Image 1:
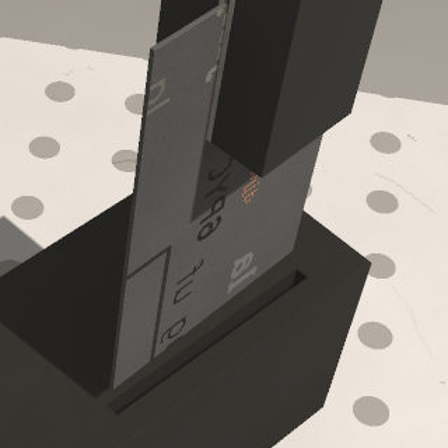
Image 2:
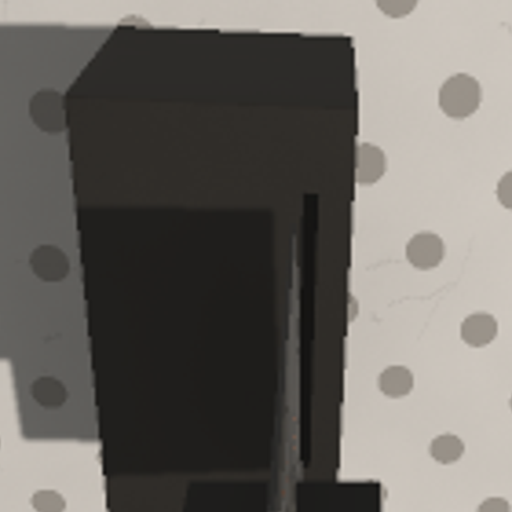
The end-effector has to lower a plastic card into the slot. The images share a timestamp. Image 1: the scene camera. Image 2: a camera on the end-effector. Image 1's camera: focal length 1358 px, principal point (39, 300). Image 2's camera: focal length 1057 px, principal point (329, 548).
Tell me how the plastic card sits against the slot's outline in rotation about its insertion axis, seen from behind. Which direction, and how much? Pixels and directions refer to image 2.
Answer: Counterclockwise, 2 degrees
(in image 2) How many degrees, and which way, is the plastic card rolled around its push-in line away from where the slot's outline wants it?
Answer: 2° counterclockwise.
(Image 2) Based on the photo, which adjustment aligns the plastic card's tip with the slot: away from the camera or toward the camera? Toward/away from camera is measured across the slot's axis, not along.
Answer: Toward
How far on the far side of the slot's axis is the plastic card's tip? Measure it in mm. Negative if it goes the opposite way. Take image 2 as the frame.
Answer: 1.5
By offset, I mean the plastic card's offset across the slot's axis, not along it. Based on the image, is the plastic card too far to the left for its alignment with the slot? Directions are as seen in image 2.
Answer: Yes
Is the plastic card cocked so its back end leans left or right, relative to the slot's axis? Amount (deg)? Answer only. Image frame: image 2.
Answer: 0°
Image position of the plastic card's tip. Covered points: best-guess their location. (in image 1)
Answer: (204, 316)
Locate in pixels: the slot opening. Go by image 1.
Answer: (211, 338)
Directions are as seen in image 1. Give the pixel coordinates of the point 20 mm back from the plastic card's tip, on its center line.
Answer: (217, 252)
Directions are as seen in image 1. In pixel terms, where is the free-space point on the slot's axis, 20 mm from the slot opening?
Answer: (223, 276)
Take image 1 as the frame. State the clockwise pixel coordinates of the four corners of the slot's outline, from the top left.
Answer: (106, 404), (296, 268), (307, 277), (117, 415)
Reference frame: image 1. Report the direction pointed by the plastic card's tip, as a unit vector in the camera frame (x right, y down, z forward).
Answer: [-0.03, 0.63, 0.78]
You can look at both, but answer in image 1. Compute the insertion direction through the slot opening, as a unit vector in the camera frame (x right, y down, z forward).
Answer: [-0.03, 0.63, 0.78]
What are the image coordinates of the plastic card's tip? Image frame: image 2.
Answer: (296, 366)
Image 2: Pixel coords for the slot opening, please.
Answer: (305, 342)
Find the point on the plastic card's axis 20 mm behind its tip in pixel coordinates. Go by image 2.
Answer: (293, 420)
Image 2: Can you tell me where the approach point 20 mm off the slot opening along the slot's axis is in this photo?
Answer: (303, 393)
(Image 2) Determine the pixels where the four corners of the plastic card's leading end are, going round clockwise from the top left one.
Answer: (291, 230), (296, 230), (301, 482), (296, 482)
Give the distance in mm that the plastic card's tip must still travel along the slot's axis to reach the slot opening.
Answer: 7.1 mm
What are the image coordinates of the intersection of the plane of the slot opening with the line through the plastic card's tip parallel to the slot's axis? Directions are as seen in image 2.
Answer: (297, 349)
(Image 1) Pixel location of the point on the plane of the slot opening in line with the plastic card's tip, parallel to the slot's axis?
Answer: (200, 337)
